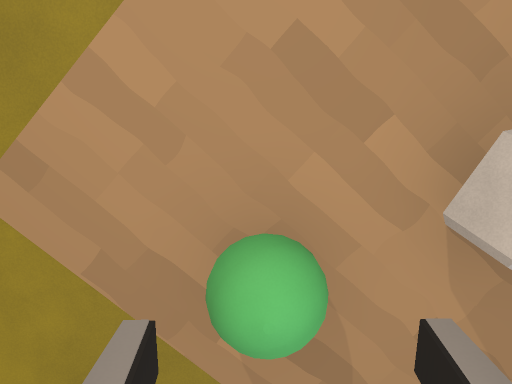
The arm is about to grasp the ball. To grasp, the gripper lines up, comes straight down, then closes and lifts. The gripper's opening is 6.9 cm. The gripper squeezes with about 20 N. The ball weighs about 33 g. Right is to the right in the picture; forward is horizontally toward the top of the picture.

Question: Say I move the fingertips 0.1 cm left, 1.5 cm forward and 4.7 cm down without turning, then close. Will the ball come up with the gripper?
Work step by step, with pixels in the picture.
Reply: Open fingertips: (178, 230) and (370, 230)
Their height above the table: 2.9 cm
Way in: clear.
The fingers overlap it by 0.5 cm from their tips.
They only catch its edge, so the first finger pushes it aside.
Answer: No.
